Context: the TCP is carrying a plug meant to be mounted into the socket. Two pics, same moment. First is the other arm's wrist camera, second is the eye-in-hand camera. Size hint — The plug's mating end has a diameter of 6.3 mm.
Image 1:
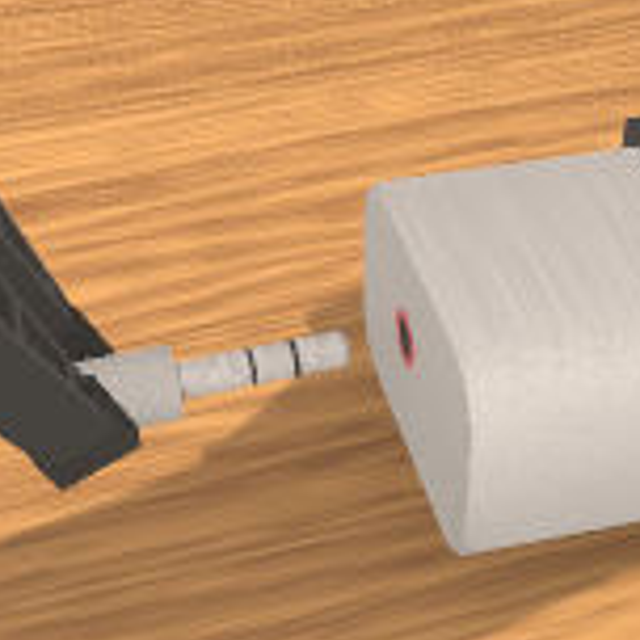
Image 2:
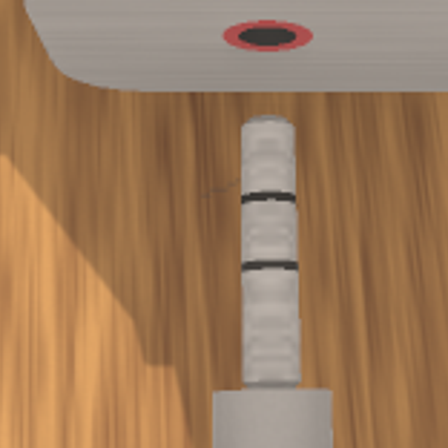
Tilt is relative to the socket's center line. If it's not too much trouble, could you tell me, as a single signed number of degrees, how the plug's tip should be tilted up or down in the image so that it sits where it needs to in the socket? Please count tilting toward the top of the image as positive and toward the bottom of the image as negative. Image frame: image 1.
-2°

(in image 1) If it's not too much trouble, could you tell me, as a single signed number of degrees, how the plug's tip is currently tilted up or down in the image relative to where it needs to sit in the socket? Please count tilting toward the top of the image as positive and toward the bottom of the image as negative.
+2°

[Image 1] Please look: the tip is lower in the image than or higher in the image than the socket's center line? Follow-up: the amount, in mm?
0.0 mm

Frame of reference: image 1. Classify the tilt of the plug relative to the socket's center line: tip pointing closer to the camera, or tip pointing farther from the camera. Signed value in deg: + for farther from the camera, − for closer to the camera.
0
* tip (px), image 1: (346, 347)
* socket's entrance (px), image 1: (405, 338)
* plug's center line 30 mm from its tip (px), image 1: (174, 381)
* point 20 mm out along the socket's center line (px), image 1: (292, 356)
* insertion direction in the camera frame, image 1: [0.96, -0.16, 0.23]
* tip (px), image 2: (267, 119)
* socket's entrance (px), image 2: (267, 36)
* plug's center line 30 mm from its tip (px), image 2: (272, 391)
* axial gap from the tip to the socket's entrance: 10.4 mm
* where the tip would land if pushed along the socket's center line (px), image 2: (267, 36)
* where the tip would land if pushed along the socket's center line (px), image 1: (405, 338)
